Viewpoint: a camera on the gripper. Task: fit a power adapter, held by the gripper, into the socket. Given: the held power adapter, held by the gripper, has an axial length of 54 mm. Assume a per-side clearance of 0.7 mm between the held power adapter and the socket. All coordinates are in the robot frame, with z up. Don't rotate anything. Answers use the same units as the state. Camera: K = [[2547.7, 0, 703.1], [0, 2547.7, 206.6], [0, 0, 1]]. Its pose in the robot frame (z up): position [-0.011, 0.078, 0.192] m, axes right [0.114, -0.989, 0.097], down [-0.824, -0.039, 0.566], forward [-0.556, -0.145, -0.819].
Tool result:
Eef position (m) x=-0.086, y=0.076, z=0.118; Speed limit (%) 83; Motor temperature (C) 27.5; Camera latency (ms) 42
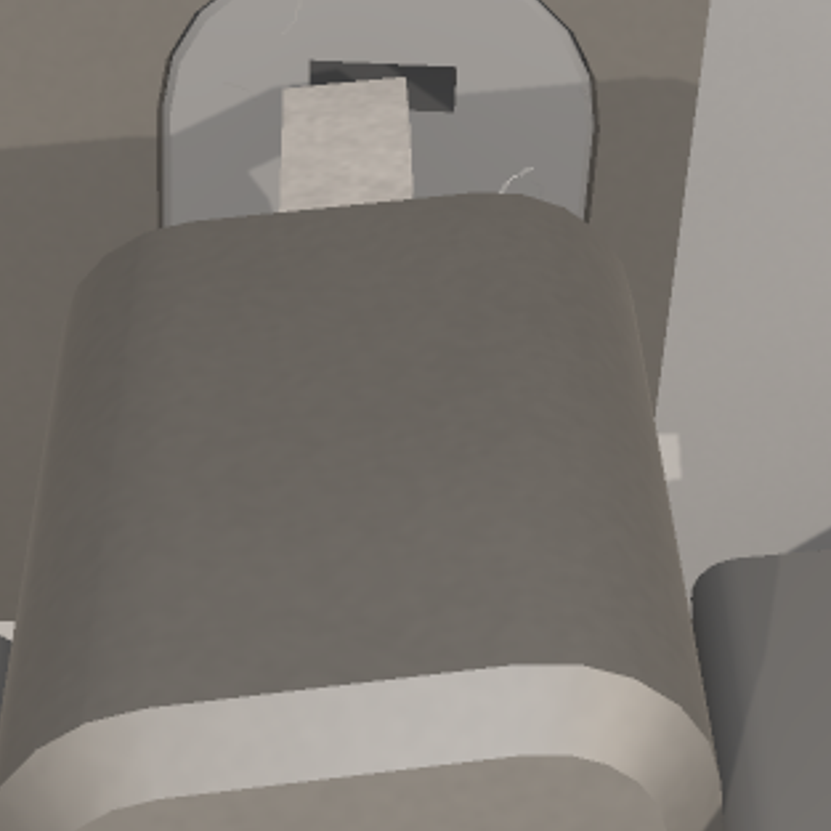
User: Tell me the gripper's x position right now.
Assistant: -0.086
